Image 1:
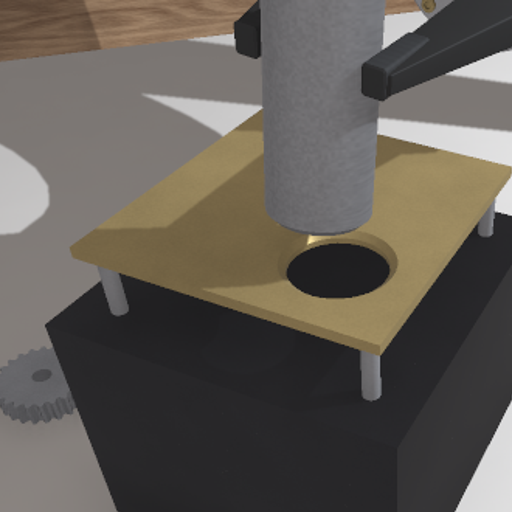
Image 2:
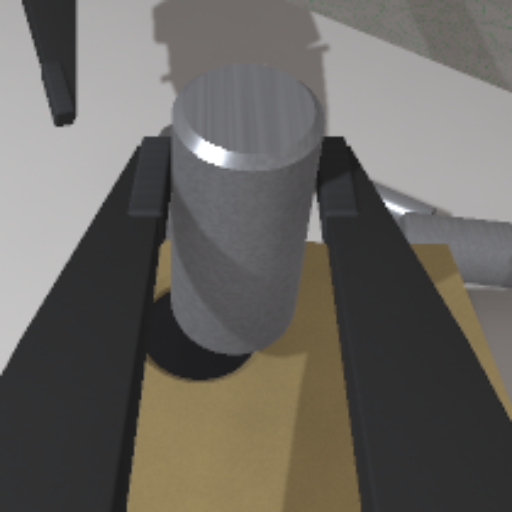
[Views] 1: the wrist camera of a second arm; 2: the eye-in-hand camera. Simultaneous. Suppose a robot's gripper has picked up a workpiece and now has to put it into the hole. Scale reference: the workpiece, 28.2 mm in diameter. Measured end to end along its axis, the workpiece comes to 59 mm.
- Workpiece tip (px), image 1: (319, 215)
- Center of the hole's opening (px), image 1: (338, 262)
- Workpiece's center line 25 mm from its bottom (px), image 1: (320, 123)
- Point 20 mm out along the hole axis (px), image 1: (334, 197)
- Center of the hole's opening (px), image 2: (200, 321)
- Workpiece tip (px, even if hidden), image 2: (233, 300)
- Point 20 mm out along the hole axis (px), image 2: (204, 258)
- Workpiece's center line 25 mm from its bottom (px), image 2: (239, 228)
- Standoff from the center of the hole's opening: 11 mm
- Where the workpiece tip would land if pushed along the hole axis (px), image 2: (230, 333)
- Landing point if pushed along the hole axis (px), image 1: (321, 249)

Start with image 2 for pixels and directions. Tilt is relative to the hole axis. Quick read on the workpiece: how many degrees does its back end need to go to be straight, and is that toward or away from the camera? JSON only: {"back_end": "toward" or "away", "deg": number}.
{"back_end": "away", "deg": 8}

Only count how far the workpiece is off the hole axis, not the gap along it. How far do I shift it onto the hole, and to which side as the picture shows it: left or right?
7 mm to the left

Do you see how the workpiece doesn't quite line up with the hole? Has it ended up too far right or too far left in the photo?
It's ended up too far right.

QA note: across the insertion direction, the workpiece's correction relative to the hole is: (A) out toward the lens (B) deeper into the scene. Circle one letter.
B

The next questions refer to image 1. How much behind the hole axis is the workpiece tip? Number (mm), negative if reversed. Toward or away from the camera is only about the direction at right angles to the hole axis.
6

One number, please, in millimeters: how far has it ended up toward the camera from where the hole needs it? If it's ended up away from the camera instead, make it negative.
-6 mm

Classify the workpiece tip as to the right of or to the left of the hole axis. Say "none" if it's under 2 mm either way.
Left

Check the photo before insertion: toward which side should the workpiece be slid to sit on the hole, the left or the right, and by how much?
The right, 4 mm
